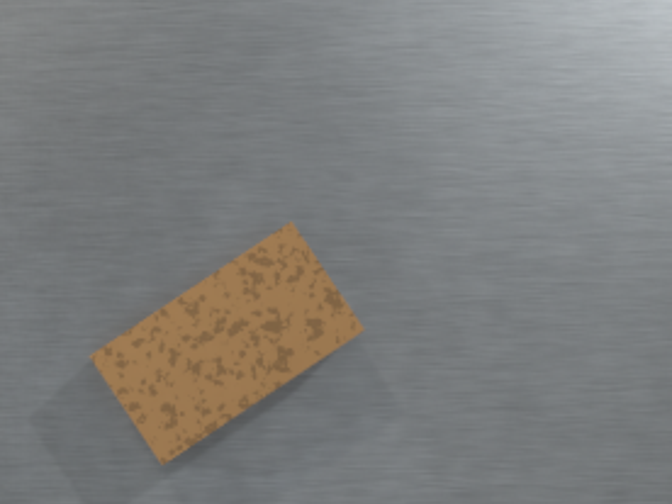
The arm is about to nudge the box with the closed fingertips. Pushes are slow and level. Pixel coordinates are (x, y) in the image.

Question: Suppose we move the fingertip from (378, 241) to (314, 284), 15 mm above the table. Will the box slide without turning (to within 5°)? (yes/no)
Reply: yes

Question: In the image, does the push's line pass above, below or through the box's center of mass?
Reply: Through it

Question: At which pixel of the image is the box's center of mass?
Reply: (225, 344)

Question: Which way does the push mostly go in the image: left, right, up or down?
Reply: left
